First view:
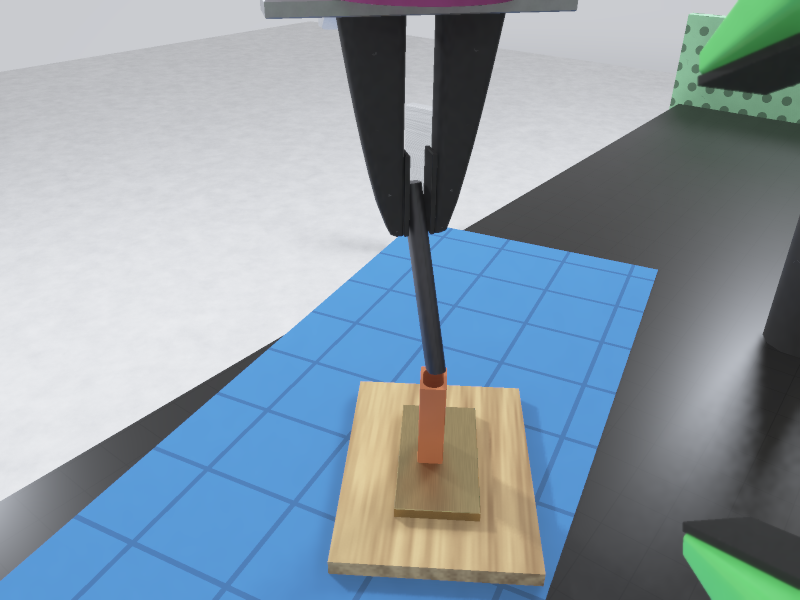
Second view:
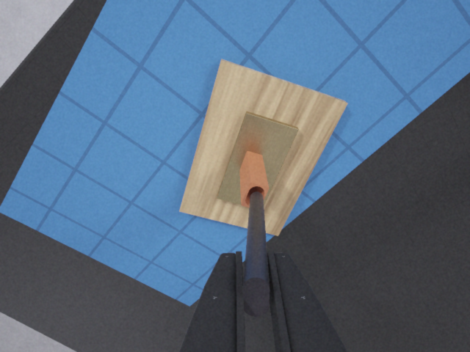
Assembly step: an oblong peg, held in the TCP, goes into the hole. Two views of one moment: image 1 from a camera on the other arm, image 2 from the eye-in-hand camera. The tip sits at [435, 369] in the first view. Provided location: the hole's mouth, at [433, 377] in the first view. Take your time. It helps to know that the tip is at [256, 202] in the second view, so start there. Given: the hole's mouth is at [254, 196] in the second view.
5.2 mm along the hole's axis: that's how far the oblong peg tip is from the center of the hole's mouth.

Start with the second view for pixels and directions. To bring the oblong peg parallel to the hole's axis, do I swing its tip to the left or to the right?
left
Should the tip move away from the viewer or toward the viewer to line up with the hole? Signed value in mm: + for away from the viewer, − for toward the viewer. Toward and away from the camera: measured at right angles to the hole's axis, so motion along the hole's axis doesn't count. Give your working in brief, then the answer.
The second view: tip at [256, 202], hole at [254, 196]
The first view: tip at [435, 369], hole at [433, 377]
Let g be the gap along the axis, d the offset away from the second view's camera, and s the offset to the right in the second view
s ≈ 0.6 mm
In the second view it looks 3.6 mm out along the axis: 0.57 g + 0.82 d = 3.6
In the first view it looks 4.0 mm out along the axis: 0.8 g - 0.53 d + 0.26 s = 4.0
Solving: g = 5.3 mm, d = 0.7 mm
Answer: -0.7
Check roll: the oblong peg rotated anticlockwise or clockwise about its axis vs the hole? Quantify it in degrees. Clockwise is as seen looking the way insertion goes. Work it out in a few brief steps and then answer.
Across its tip, its midline runs from [249, 202] to [263, 202]
Matched to the hole, that would run from [250, 200] to [262, 204]
So it's rolled about 18° anticlockwise
Answer: anticlockwise, 18°
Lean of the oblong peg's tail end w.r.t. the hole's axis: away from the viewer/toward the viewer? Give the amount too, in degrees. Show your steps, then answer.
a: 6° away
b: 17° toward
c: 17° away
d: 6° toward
If it were straight, the oblong peg would be seen about 36° from end-on
It's seen about 19° from end-on
Its tail end leans 36 - 19 = 17° toward the viewer, so its tip points away from the viewer
Answer: b
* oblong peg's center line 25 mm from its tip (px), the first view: [428, 318]
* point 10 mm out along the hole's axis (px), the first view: [434, 360]
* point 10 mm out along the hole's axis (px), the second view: [256, 206]
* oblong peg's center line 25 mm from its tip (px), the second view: [256, 218]
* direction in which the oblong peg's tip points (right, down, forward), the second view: [0.08, -0.23, 0.97]
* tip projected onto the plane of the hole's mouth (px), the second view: [255, 197]
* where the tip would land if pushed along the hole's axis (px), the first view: [435, 378]
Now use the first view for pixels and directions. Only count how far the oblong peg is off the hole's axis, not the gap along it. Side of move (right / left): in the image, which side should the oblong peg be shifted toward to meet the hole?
Left
